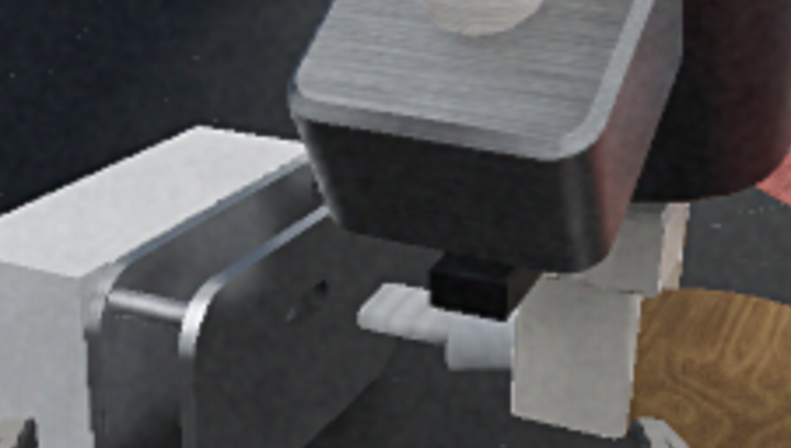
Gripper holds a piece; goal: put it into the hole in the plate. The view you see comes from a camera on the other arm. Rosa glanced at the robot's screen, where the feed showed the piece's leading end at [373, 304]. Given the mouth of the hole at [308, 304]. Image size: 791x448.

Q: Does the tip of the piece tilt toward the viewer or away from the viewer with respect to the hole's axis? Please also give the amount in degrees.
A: 0.0 degrees

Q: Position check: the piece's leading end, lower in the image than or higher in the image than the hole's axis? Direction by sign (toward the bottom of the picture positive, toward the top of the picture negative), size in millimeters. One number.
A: -2.7

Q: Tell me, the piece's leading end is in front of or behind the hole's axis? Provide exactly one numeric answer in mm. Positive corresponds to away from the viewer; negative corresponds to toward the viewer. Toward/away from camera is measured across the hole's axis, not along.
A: -1.5

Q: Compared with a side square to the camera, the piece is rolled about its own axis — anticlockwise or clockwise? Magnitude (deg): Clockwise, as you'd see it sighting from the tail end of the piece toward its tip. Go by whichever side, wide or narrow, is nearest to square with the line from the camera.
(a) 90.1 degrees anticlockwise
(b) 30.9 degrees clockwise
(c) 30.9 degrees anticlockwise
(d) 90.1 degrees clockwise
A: c

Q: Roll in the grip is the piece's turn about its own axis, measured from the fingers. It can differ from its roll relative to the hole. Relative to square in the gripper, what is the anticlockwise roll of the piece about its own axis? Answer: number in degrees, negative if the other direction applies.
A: 0.0

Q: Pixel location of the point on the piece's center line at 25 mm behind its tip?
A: [495, 330]

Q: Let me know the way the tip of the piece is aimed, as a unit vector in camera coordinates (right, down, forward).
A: [-0.90, -0.21, 0.38]

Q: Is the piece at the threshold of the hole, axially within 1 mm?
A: no

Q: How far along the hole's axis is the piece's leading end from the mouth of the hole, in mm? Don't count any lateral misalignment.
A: 14.1 mm

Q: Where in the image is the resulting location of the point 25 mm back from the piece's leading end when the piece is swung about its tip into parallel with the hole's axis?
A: [495, 330]

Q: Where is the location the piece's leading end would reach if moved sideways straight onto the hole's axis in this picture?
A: [373, 318]

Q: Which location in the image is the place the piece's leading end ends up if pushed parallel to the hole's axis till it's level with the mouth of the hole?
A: [308, 290]
